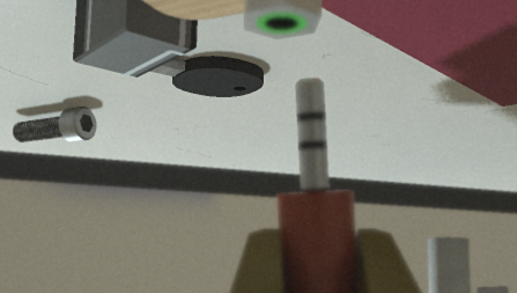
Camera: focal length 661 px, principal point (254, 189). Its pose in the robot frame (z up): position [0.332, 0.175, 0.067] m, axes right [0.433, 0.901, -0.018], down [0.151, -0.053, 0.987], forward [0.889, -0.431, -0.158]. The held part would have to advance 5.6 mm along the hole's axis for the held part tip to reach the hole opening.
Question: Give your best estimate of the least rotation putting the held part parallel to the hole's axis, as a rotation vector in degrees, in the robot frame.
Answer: [-1, -10, 0]
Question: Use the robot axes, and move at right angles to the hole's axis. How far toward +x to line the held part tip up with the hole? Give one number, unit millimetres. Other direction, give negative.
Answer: -5
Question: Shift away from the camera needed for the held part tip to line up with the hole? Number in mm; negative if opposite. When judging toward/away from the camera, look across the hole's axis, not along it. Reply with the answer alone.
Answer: -4
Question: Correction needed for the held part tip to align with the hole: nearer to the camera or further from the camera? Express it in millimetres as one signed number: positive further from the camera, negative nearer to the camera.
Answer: -4
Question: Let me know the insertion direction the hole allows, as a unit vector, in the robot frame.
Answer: [0.00, 0.00, -1.00]
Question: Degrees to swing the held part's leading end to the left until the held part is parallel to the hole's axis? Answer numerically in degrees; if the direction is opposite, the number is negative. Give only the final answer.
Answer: -3
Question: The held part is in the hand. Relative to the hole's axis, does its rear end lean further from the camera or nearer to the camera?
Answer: further
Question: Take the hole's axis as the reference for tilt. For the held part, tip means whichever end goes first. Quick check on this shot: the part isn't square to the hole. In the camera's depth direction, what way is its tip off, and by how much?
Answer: Toward the camera, 10°
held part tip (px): (309, 79)
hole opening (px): (281, 23)
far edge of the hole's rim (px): (281, 29)
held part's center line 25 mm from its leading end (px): (319, 280)
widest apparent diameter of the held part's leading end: 20 px
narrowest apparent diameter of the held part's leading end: 3 px
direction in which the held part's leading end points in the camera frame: [-0.05, -1.00, -0.01]
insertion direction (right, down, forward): [0.02, -0.99, 0.16]
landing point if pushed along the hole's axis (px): (309, 36)
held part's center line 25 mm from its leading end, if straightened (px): (308, 282)
